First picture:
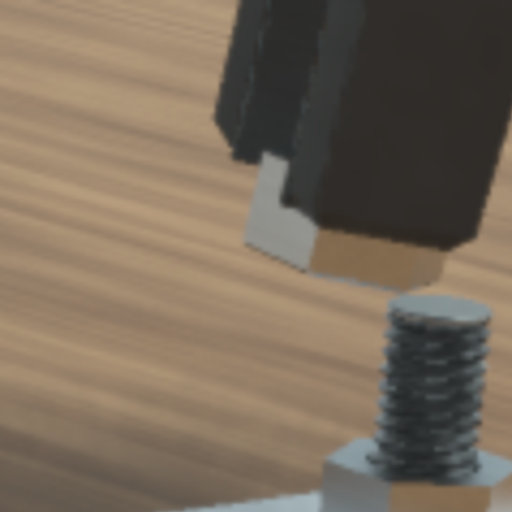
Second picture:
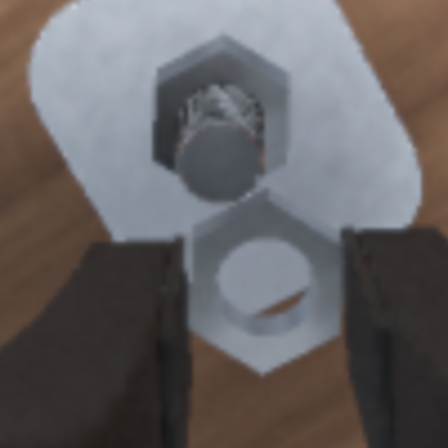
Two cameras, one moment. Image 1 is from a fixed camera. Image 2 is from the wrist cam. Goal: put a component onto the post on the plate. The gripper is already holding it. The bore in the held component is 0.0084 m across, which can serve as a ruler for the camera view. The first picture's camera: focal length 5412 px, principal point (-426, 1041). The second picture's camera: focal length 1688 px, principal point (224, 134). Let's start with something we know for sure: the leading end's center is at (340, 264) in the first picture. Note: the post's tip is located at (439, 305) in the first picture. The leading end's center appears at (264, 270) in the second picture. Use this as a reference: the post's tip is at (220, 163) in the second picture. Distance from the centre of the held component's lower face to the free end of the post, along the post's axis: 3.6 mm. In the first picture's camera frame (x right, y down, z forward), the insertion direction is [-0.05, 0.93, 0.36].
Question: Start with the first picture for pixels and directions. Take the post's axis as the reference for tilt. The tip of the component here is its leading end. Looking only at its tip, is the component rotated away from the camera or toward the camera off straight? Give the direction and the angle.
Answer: Toward the camera, 2°
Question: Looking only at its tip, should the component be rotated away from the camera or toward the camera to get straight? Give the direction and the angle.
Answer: Away from the camera, 2°
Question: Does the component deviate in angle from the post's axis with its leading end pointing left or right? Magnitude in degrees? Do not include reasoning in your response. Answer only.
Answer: Left, 9°
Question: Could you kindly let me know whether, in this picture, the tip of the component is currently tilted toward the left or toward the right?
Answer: The tip is tilted toward the left.
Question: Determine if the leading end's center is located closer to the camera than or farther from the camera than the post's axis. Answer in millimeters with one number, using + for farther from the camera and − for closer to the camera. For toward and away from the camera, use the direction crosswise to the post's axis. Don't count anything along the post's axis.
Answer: -5.8
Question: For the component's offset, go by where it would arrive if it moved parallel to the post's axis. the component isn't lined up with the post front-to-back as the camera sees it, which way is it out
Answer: forward, toward the camera
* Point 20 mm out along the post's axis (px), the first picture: (468, 28)
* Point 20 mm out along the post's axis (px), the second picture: (217, 245)
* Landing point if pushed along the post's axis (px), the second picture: (263, 254)
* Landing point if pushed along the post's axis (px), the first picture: (335, 315)
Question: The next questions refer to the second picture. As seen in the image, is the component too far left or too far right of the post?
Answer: Too far right
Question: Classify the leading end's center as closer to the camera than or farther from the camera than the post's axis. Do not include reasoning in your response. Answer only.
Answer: Farther
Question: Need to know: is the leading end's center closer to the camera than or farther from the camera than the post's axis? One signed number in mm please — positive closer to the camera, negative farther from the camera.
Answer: -8.6
